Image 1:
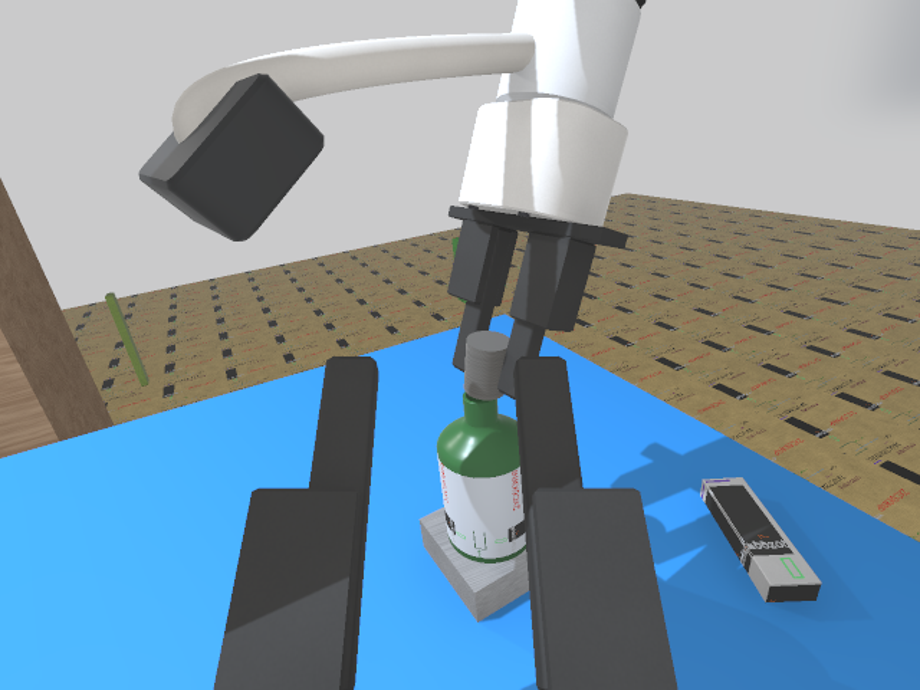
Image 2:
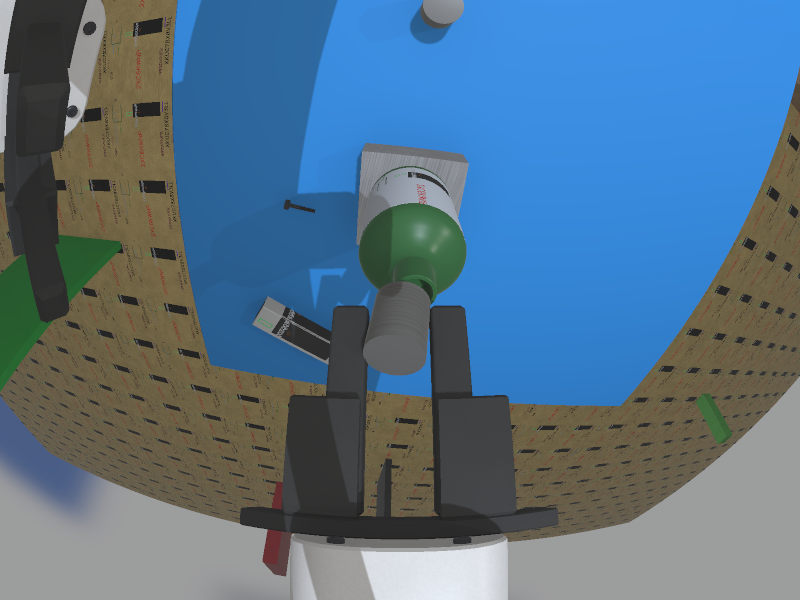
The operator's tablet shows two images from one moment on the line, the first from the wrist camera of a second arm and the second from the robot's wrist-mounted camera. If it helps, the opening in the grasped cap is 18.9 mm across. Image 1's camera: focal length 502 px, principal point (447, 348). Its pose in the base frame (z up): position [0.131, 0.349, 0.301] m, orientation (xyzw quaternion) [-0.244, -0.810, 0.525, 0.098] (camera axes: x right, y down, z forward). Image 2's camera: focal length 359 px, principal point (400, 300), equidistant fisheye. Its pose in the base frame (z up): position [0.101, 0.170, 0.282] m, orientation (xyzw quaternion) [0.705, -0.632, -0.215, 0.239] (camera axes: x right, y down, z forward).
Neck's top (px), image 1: (479, 394)
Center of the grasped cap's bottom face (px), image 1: (485, 388)
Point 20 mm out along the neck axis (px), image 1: (476, 360)
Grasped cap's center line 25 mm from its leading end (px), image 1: (488, 345)
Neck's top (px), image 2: (415, 293)
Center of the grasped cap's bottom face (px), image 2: (402, 302)
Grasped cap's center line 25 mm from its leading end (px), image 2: (395, 350)
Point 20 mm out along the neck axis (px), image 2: (416, 326)
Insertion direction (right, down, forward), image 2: [0.00, -0.61, 0.79]
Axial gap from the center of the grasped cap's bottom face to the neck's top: 6 mm
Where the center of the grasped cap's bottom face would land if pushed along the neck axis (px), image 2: (402, 293)
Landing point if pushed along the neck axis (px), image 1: (485, 397)

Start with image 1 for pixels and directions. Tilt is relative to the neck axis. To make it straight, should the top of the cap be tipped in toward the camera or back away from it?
It should be tipped 2.4 degrees back away from the camera.

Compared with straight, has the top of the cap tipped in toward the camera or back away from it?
It has tipped 2.4 degrees in toward the camera.

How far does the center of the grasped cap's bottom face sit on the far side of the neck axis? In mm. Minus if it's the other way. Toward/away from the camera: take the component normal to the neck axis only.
-4

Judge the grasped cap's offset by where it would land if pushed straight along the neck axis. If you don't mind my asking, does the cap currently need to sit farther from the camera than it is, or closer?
farther

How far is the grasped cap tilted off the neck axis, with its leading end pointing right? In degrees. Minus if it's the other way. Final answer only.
-7.3

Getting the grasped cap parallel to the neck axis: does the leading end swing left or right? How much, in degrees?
Right, 7.3 degrees

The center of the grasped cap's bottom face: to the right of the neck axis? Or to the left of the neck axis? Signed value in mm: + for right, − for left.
3

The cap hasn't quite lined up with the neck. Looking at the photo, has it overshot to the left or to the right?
It has overshot to the right.
